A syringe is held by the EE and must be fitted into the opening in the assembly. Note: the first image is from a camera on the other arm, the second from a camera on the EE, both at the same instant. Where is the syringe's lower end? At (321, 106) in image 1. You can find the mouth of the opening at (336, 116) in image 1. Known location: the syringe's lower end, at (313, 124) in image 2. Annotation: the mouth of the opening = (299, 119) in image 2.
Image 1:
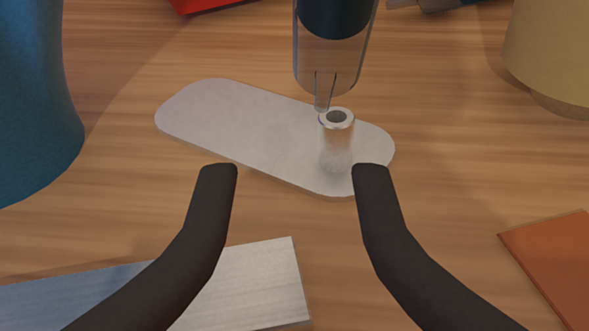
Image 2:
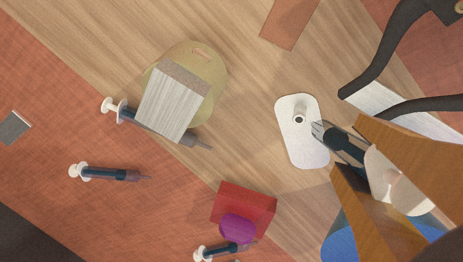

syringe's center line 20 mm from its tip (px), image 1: (327, 59)
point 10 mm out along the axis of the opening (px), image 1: (336, 83)
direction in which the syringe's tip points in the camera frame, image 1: [0.00, 0.33, 0.95]
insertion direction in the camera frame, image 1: [0.05, 0.74, 0.67]
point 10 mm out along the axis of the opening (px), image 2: (298, 127)
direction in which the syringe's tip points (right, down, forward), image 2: [-0.03, -0.23, 0.97]
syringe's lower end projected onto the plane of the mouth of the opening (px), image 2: (313, 115)
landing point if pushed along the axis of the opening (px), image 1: (322, 141)

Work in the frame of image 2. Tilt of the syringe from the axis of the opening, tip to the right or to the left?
left

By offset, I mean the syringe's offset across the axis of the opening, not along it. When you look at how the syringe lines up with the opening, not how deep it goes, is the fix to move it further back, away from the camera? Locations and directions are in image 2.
Yes

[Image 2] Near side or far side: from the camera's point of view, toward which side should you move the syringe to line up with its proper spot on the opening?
Far side

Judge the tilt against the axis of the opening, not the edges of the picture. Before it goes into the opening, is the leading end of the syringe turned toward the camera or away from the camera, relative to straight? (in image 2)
away

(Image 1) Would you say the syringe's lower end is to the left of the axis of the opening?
yes

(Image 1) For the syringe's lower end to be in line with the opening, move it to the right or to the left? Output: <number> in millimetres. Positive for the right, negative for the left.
+3.5
